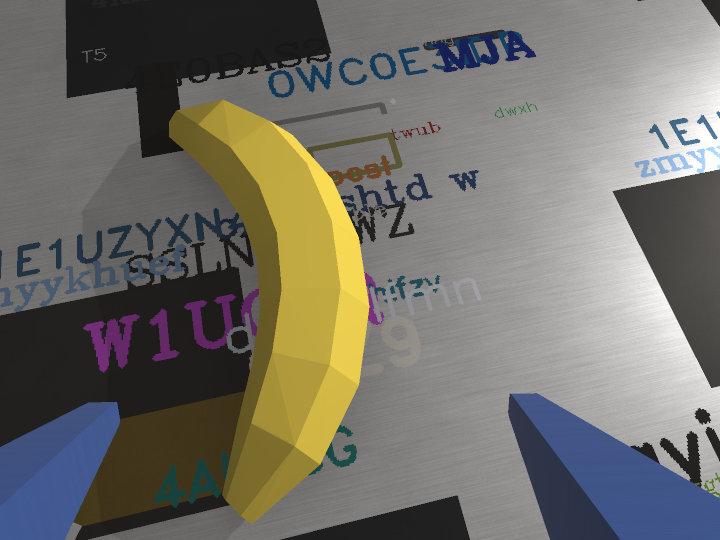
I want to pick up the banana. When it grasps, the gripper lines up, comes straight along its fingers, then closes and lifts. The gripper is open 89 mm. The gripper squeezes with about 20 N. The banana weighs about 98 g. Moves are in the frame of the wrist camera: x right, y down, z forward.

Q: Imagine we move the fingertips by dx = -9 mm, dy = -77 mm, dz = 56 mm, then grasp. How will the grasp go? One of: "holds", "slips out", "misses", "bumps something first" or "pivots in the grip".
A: misses
